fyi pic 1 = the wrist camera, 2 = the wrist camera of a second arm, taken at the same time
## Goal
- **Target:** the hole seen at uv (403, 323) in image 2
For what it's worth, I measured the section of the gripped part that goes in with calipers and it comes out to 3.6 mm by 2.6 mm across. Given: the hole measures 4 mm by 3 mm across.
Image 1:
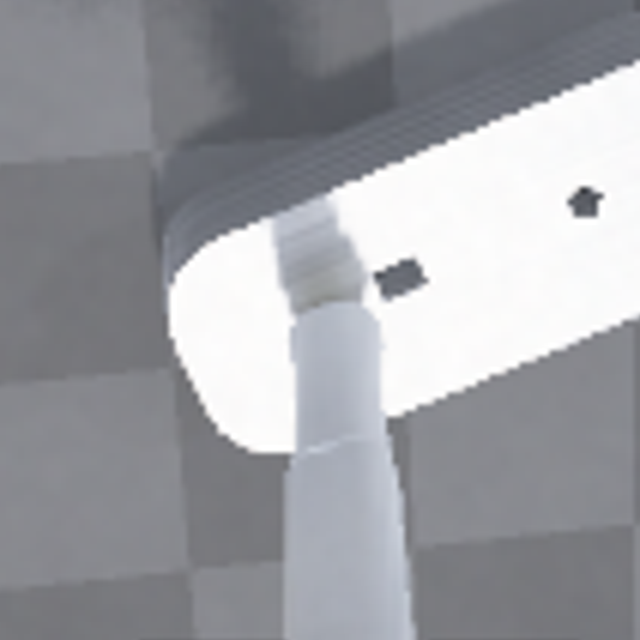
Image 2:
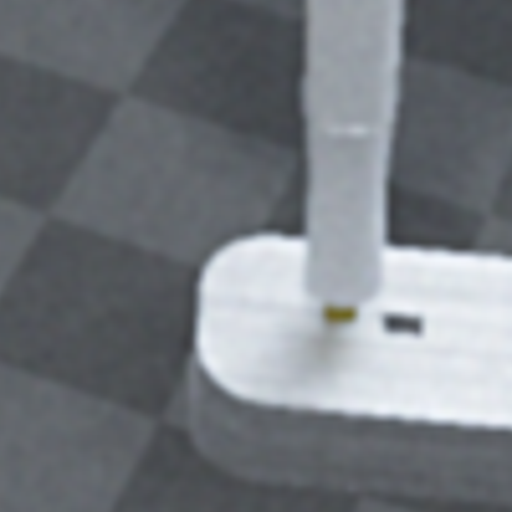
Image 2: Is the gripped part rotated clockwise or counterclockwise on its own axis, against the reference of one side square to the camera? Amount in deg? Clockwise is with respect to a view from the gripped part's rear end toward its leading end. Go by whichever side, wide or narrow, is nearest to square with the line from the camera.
Can't tell exactly from this view: somewhere between 32° clockwise and 13° counterclockwise. I'd look again from closer, or from another side.

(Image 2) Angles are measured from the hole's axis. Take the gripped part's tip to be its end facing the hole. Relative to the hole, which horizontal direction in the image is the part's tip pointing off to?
Right

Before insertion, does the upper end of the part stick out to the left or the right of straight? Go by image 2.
left

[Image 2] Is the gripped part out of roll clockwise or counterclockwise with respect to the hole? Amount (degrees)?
Can't tell exactly from this view: somewhere between 21° clockwise and 17° counterclockwise. A closer look or another angle would help.

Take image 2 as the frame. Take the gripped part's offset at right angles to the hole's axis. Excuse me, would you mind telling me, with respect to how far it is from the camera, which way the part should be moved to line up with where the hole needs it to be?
Farther from the camera

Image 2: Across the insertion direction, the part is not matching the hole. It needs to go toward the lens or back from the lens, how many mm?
Back from the lens, 1.3 mm.
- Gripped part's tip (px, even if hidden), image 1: x=334, y=313
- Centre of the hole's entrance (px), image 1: x=400, y=279
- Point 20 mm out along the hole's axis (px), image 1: x=438, y=387
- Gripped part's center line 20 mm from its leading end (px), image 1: x=340, y=432
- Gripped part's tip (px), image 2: x=340, y=316
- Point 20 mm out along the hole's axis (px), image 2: x=437, y=174
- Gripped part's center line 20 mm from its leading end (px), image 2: x=347, y=164
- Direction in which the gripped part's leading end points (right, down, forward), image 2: [0.02, 0.69, 0.72]
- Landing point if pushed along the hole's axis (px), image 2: x=339, y=319
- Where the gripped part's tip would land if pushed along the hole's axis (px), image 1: x=334, y=310

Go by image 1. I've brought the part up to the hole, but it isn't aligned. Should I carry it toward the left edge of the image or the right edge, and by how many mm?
The right edge, 6.1 mm
